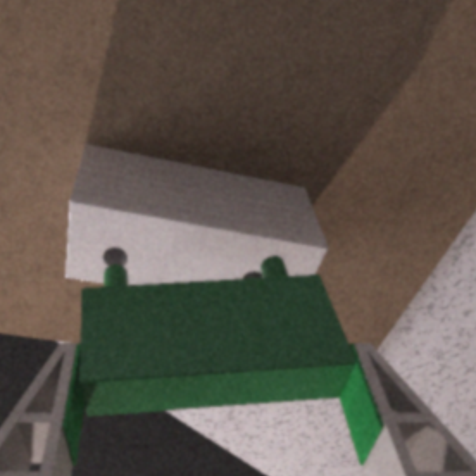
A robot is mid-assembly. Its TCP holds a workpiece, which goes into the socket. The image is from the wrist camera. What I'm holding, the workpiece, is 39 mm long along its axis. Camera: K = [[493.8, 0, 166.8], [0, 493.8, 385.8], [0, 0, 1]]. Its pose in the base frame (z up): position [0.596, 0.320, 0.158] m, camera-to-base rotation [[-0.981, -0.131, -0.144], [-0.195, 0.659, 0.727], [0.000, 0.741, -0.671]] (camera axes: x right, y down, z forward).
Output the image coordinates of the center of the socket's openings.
(185,269)
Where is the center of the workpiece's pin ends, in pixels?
(194,267)
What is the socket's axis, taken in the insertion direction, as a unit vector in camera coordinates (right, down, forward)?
[0.00, -0.74, 0.67]
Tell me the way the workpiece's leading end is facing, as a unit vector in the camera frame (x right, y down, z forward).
[-0.09, -0.79, 0.60]
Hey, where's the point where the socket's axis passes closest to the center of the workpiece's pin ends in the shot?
(186,295)
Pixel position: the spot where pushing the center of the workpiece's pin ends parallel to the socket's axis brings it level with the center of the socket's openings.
(192,243)
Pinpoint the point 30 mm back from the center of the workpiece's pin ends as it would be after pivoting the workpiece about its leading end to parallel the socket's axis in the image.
(199,350)
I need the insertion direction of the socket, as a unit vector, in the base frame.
[0.00, 0.00, -1.00]
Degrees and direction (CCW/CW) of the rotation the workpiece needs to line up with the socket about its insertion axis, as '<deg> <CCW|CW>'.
11 CW
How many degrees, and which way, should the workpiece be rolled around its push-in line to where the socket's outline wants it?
11° clockwise.
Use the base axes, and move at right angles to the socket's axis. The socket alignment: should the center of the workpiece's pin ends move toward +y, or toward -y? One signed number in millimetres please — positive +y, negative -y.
+9
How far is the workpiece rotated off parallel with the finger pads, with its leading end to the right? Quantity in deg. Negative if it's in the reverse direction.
-5
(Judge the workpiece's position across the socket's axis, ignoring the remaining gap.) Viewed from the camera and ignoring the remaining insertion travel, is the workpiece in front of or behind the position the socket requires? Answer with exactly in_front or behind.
in_front
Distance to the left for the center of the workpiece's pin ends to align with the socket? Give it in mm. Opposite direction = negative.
+2
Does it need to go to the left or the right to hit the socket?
left
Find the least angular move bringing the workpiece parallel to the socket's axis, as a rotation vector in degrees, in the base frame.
[4, 6, 0]
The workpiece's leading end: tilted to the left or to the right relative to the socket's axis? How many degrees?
Left, 5 degrees
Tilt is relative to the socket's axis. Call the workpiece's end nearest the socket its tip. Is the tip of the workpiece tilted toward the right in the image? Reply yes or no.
no
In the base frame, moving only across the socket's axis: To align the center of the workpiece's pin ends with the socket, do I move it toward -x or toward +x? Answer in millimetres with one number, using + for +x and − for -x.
0
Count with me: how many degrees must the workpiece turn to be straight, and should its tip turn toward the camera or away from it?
5 degrees, away from the camera.
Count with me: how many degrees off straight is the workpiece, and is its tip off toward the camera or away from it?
5 degrees, toward the camera.
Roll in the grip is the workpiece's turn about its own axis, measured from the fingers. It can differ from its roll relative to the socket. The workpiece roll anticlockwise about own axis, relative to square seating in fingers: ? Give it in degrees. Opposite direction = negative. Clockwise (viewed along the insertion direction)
0
